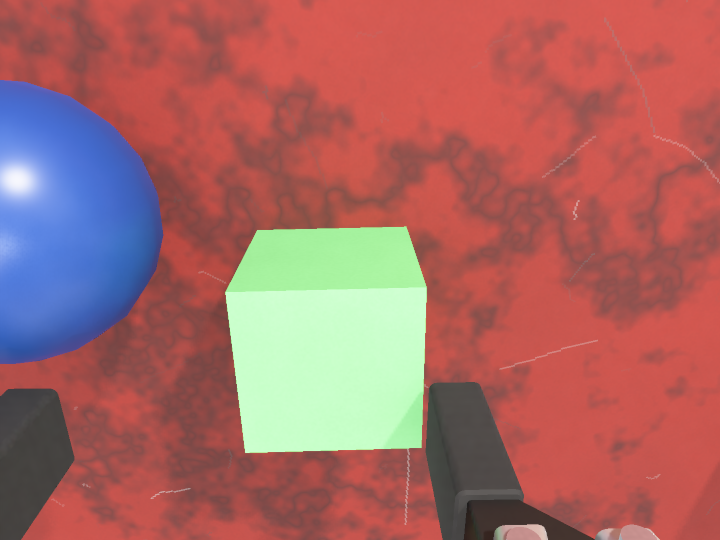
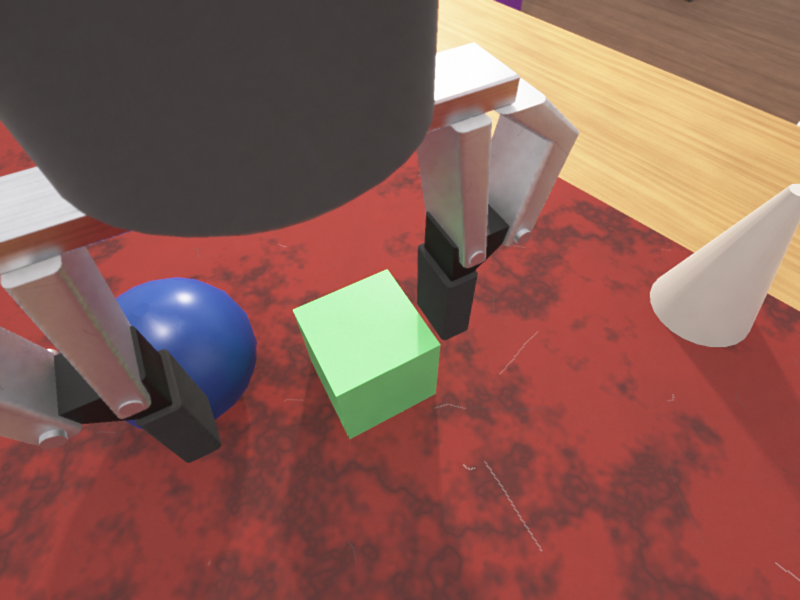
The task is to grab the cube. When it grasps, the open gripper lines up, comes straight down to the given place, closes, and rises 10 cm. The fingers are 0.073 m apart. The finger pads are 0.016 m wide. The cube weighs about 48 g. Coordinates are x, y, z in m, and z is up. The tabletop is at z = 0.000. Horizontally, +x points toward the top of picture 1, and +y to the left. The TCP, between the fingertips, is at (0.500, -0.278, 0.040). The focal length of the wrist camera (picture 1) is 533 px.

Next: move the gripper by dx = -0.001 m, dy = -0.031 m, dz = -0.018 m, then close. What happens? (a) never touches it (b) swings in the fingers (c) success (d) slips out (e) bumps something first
c

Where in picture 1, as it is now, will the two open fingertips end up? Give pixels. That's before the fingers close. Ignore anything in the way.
(237, 375) and (545, 371)

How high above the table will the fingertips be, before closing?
0.021 m
